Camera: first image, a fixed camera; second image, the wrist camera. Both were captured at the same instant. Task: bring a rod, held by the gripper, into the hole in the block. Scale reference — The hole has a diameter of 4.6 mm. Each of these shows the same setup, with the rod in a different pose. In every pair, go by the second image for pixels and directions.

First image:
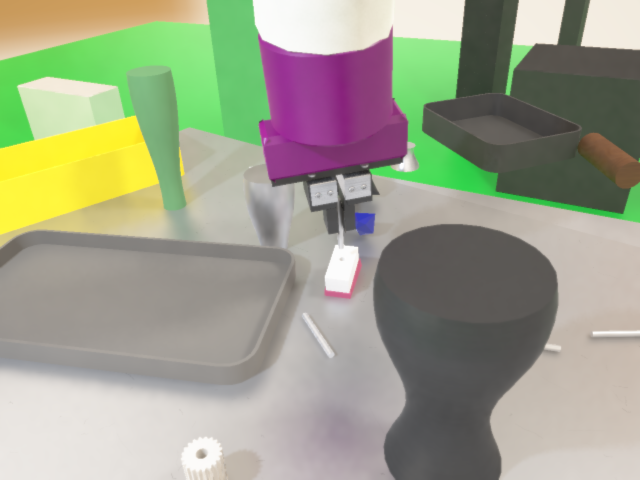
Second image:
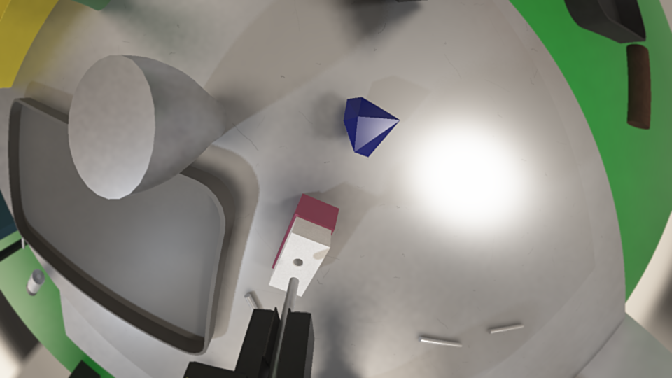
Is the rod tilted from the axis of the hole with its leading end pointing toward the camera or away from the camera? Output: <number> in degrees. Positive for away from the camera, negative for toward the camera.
0
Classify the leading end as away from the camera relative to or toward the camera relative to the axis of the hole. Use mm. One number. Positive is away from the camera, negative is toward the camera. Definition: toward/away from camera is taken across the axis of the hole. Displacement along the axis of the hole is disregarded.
0.0
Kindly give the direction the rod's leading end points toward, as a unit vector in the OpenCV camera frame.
[0.02, -0.42, 0.91]
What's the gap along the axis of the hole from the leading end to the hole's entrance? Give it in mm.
11.4 mm

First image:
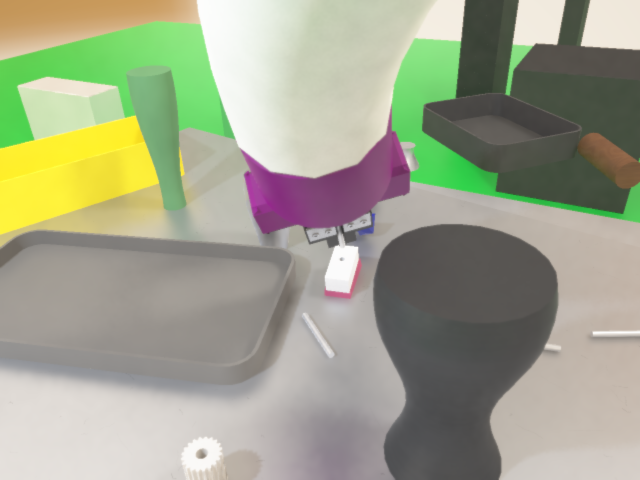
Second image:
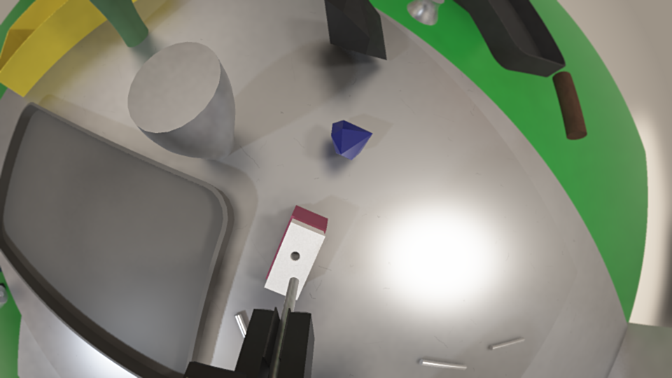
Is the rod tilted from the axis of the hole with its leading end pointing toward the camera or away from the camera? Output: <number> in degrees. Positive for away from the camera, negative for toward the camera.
-24
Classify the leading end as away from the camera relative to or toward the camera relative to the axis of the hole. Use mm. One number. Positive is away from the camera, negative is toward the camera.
5.3
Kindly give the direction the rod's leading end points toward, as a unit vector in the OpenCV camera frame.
[0.02, -0.42, 0.91]
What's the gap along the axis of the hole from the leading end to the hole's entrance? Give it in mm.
17.8 mm

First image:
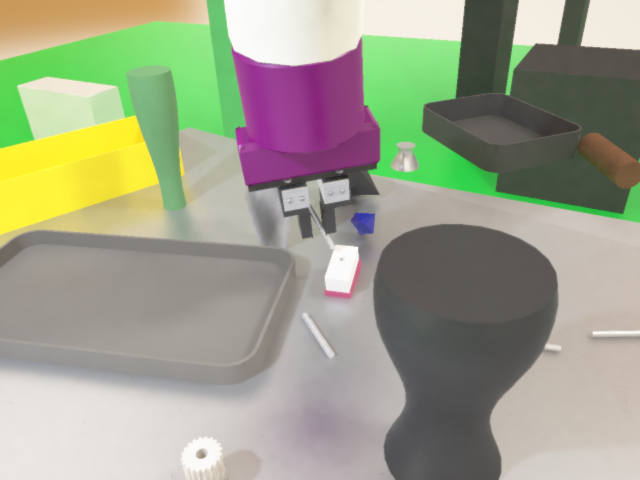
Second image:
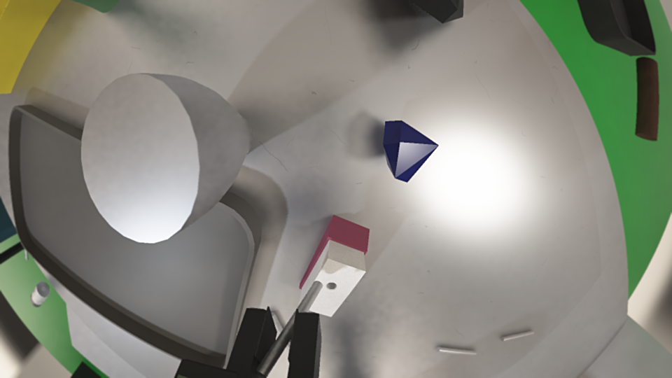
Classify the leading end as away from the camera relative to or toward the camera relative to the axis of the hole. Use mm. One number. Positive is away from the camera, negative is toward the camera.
-7.1
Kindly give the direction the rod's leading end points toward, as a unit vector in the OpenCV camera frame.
[0.35, -0.38, 0.86]
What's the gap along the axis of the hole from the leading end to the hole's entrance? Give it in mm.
6.2 mm

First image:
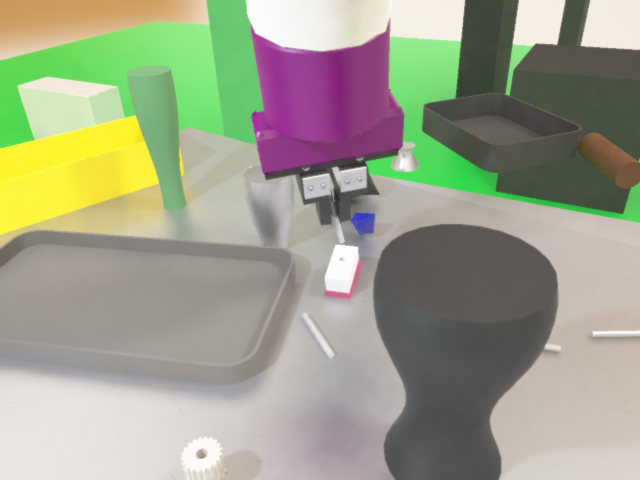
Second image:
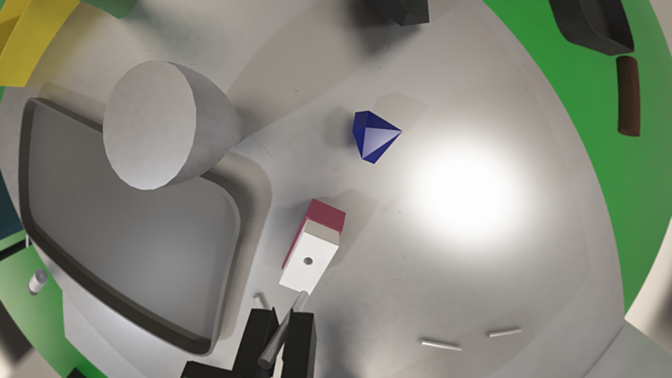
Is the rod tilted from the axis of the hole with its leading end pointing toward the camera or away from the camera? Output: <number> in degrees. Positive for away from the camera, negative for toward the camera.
15
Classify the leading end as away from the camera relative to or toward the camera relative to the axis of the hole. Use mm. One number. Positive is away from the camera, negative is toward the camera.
3.0
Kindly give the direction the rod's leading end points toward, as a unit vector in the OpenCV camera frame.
[0.14, -0.08, 0.99]
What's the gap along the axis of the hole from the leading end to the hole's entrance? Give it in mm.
19.8 mm
